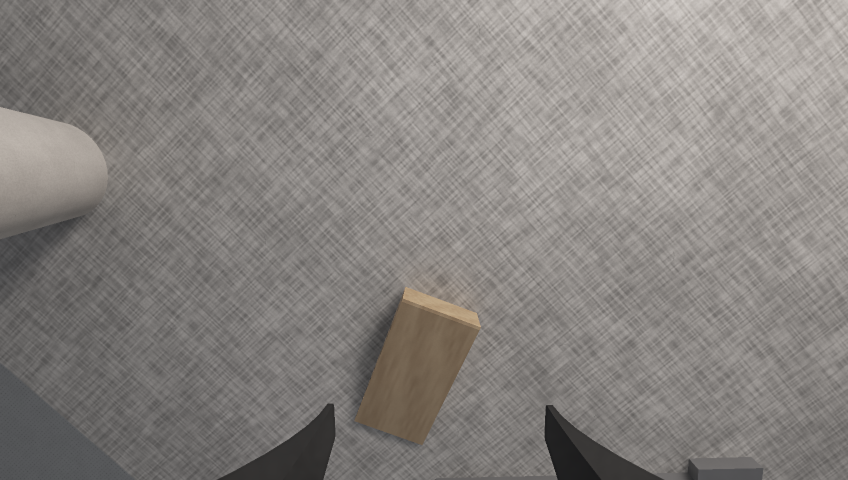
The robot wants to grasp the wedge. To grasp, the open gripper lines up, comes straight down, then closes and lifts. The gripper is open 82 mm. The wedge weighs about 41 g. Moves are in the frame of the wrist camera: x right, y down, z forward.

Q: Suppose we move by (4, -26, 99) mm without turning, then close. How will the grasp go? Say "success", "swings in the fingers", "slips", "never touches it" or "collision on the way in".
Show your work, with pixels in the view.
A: Open fingertips: (374, 310) and (504, 310)
Their height above the table: 9 mm
Way in: clear.
The fingers overlap it by 15 mm from their tips.
Width at the pads: 54 mm
Once gripped, the pads press on it about 10° from head-on.
Weight: about 41 g
Center of mass: (420, 355), 31 mm horizontally from the middle of where it's gripped
The pads can hold that.
Answer: success

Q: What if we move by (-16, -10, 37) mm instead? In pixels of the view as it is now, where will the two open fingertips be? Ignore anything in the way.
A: (318, 365) and (488, 365)

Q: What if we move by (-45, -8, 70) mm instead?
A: (280, 352) and (426, 352)

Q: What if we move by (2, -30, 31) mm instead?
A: (353, 327) and (530, 327)

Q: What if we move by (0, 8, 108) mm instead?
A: (370, 360) and (496, 361)

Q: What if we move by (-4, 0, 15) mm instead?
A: (332, 404) and (524, 405)
